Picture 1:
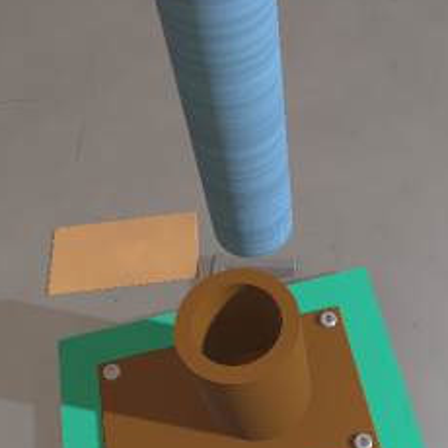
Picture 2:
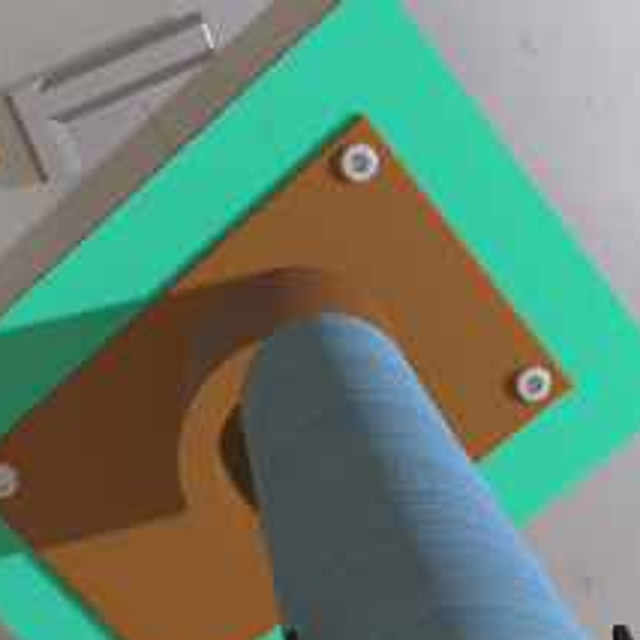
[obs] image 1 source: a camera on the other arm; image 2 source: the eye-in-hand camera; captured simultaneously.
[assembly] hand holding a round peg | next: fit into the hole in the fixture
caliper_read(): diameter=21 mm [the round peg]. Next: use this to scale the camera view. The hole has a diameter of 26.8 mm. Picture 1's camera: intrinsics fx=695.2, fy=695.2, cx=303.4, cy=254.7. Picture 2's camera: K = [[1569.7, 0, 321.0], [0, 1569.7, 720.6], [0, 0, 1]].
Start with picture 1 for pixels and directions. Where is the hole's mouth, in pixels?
[236, 323]

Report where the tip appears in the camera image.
[253, 223]

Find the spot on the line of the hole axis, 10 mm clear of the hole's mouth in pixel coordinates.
[231, 307]

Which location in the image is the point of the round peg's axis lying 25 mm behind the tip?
[243, 165]

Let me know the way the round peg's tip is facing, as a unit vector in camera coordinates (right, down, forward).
[0.03, 0.51, 0.86]

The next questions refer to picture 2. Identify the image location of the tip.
[326, 400]

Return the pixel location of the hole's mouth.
[309, 463]

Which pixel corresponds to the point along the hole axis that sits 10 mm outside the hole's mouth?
[312, 483]

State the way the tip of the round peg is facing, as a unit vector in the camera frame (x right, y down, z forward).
[-0.09, -0.42, 0.90]

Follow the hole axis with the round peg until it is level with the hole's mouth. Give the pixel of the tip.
[315, 347]

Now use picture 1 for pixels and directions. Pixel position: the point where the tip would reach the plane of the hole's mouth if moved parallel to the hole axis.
[265, 280]

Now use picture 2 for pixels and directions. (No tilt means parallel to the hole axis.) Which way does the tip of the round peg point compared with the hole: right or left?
Left

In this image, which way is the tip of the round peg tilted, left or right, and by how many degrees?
Left, 2 degrees

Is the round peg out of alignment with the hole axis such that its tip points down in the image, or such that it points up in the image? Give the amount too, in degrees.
0°

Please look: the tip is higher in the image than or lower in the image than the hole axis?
higher

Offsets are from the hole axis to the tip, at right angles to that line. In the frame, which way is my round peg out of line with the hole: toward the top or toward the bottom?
top

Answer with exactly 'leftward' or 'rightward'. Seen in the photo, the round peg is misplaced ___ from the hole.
rightward

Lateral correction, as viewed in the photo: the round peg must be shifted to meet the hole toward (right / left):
Left

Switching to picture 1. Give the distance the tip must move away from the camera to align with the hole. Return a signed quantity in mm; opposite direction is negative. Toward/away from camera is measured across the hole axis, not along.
-11

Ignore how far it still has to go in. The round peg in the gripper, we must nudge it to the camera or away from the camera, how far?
To the camera, 11 mm.
